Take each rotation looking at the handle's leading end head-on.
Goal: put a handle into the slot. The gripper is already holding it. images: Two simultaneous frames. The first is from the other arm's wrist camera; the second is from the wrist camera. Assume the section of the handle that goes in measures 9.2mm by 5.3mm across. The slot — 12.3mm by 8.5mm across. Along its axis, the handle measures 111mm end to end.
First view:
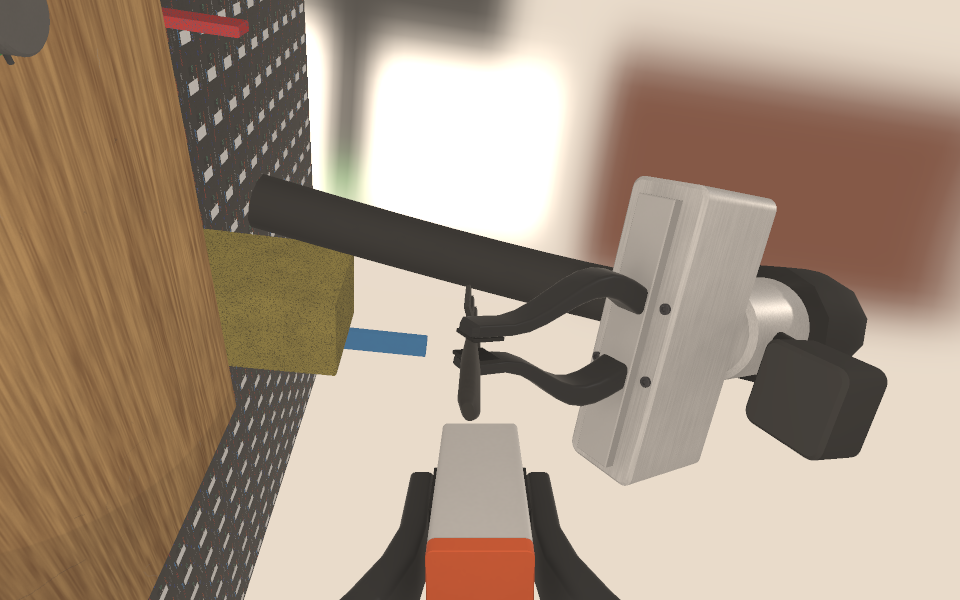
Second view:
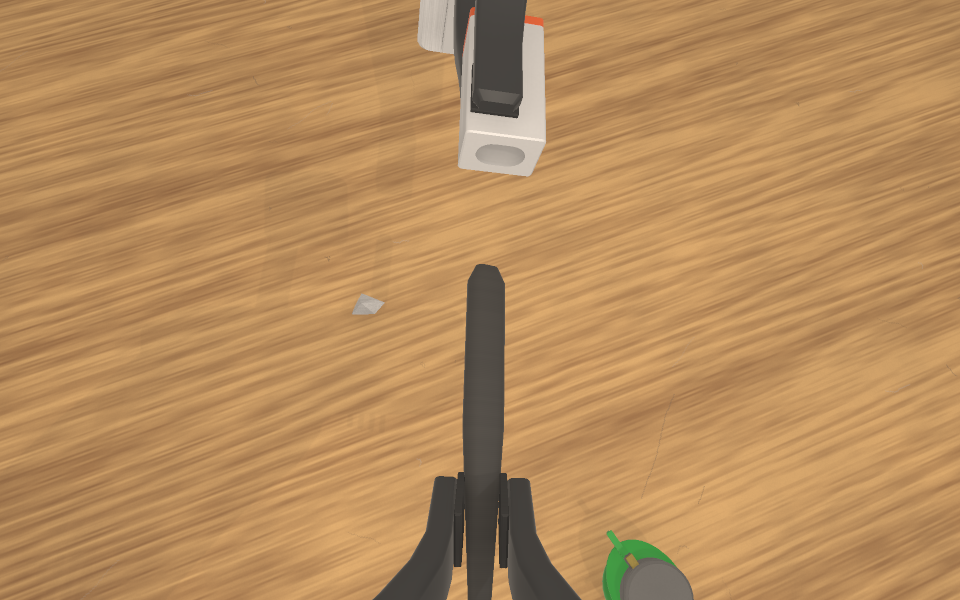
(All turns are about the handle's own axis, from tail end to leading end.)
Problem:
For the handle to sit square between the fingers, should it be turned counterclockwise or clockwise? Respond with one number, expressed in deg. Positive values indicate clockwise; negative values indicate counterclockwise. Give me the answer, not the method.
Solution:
+25
